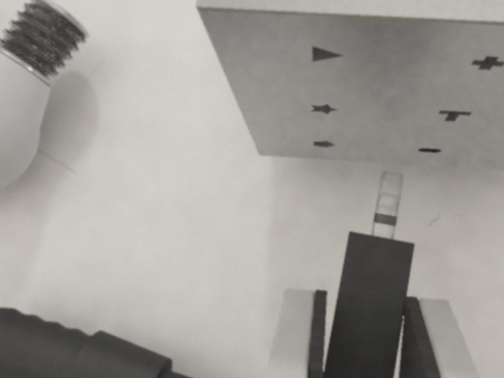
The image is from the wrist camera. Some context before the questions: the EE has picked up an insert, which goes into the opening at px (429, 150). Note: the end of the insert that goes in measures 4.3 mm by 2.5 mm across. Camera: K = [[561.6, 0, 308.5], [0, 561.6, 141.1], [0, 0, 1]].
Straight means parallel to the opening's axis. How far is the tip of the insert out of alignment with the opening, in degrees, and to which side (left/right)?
8 degrees, right
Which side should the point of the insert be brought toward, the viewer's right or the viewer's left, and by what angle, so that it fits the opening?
The viewer's left, 8°
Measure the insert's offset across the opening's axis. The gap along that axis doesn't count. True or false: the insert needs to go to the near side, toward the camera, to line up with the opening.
False
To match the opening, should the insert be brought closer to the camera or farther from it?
Farther
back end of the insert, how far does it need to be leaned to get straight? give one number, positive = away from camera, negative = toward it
-2°
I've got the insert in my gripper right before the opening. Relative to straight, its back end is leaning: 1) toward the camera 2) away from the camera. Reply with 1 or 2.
2
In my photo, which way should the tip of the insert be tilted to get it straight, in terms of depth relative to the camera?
Away from the camera
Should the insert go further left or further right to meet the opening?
right
